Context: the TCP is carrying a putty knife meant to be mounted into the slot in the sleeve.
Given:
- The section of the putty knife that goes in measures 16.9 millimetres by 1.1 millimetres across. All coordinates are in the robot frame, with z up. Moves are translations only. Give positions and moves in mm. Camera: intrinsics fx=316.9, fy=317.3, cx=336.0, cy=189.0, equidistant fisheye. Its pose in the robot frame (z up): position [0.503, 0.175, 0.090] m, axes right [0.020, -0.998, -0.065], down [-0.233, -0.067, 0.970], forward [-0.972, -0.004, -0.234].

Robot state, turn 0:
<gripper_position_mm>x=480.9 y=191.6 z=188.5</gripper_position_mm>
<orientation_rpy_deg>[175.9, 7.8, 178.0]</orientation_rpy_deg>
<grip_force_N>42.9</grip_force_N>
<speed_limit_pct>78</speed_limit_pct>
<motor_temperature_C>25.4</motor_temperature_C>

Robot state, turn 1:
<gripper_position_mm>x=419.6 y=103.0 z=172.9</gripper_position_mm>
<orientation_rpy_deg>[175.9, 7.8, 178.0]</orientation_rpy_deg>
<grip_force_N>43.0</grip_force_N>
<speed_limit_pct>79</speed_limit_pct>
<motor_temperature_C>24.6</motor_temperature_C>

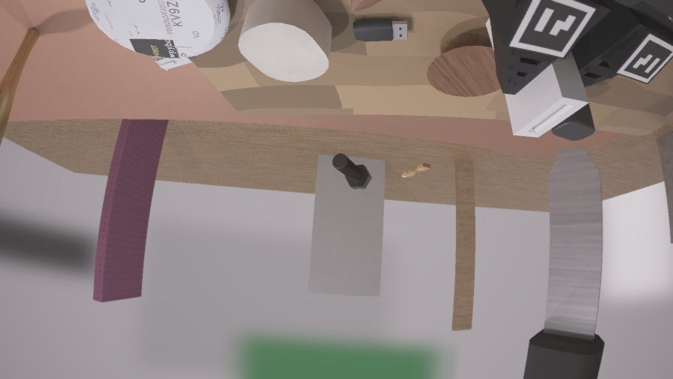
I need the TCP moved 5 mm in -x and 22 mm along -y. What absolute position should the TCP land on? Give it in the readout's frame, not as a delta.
x=414.6 y=81.0 z=172.9

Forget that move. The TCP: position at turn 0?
x=480.9 y=191.6 z=188.5
